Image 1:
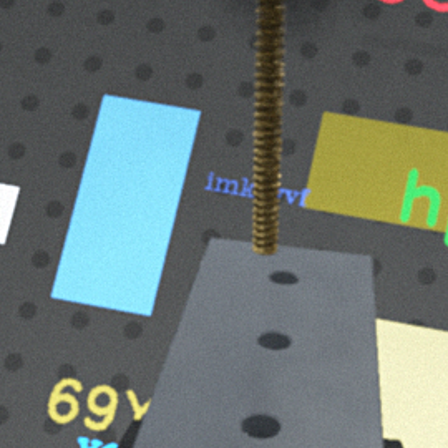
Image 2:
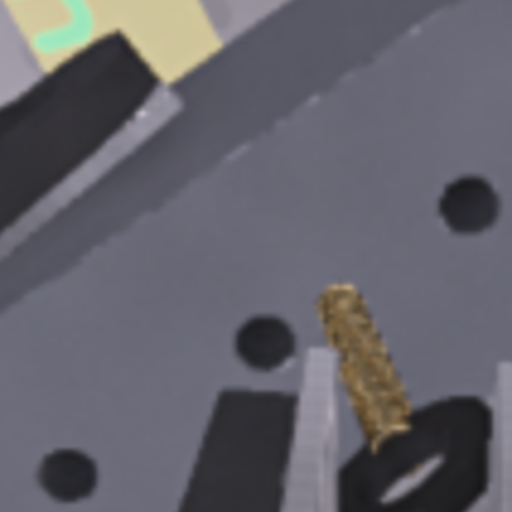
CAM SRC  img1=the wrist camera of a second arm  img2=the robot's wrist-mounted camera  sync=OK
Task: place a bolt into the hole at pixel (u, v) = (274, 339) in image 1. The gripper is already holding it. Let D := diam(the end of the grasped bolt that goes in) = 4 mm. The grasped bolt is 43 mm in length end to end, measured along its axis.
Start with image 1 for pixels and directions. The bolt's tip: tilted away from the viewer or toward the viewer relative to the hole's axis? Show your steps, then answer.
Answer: Tip at (264, 251)
20 mm back along its center line: (269, 92)
If it were straight, that would be at (271, 94)
The difference has a component of 2.1 px away from the viewer
At about 1.98 px/mm, that's 2.1 / 1.98 = 1.1 mm
Its back end leans asin(1.1 / 20) = 3° that way, so its tip points toward the viewer
Answer: toward
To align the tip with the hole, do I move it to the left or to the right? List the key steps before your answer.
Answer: Tip at (264, 251), hole at (274, 339)
Gap along the axis ≈ 9.7 mm
Pushed straight in, it lands at (262, 311)
Its miss has a component of 13.2 px to the left
Scale that way ≈ 6.38 px/mm
Offset = 13.2 / 6.38 = 2.1 mm
Answer: right
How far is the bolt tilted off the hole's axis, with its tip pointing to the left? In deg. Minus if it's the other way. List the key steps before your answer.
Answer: Tip at (264, 251)
20 mm back along its center line: (269, 92)
If it were straight, that would be at (271, 94)
The difference has a component of 2.2 px to the left
At about 7.81 px/mm, that's 2.2 / 7.81 = 0.3 mm
Its back end leans asin(0.3 / 20) = 1° that way, so its tip points to the right
Answer: -1
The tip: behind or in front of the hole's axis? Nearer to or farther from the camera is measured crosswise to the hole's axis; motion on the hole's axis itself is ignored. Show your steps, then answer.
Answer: Image 1: tip at (264, 251), hole at (274, 339)
Image 2: tip at (340, 305), hole at (265, 344)
Let g be the gap along the axis, d the offset away from image 1's camera, and s the offset to the right in image 1
s ≈ -2.1 mm
In image 1 it looks 12.7 mm out along the axis: 0.87 g + 0.5 d + 0.01 s = 12.7
In image 2 it looks 6.5 mm across the axis (right is positive): 0.86 d + 0.51 s = 6.5
Solving: g = 9.6 mm, d = 8.8 mm
Answer: behind
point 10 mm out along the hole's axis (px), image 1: (277, 276)
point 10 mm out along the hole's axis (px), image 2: (273, 389)
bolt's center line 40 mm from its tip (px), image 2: (421, 500)
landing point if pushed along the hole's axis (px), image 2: (329, 266)
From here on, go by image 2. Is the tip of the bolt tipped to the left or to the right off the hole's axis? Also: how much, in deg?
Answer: left, 2 degrees
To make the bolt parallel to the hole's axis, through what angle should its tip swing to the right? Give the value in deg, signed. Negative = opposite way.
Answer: 2
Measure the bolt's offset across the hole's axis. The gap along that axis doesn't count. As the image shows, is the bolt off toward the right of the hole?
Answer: Yes
